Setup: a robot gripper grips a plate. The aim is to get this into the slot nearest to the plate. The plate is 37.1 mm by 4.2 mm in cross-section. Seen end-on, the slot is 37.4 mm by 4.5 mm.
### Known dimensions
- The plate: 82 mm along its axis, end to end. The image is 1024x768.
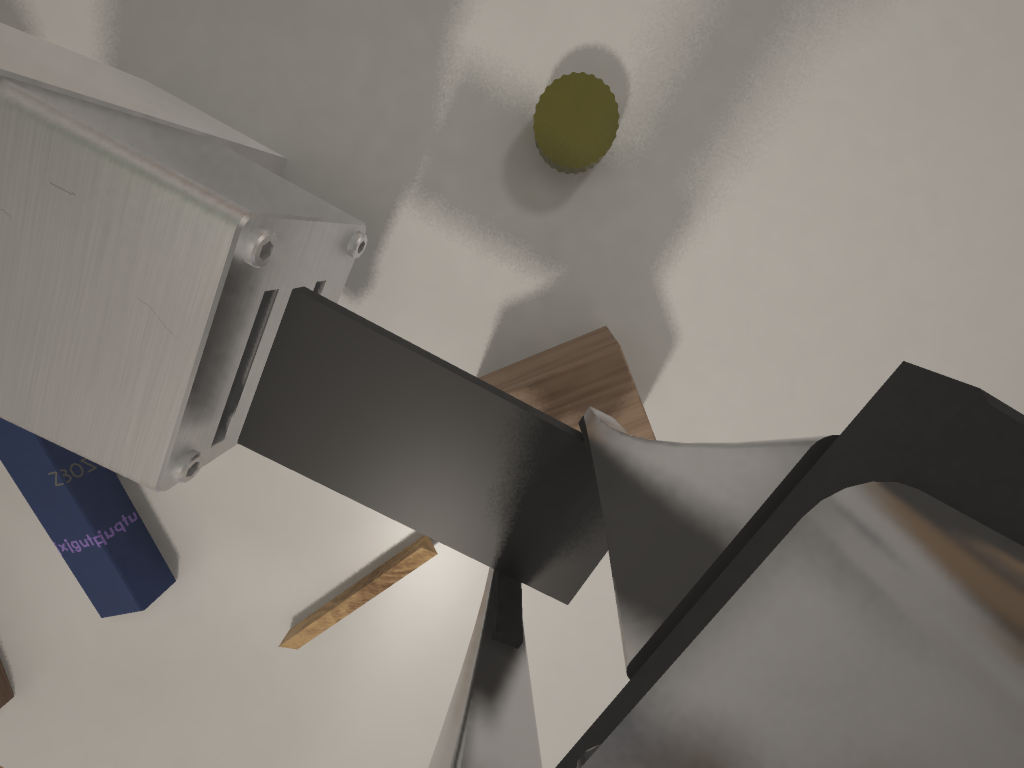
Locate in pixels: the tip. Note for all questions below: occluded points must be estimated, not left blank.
[268, 367]
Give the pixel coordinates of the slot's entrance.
[243, 371]
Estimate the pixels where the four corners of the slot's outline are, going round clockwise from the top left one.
[265, 292], [278, 289], [225, 438], [211, 447]
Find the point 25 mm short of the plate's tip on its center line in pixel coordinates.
[378, 423]
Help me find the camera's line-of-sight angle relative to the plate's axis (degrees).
69
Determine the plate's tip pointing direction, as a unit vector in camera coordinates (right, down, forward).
[-0.88, -0.47, -0.08]
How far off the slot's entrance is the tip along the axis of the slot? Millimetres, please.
4.5 mm
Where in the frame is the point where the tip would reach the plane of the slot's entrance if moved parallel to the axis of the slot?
[248, 357]
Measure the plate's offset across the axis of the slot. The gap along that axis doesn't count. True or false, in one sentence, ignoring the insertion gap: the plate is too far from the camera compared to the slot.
False, it is not too far from the camera.
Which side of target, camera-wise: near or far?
Near.
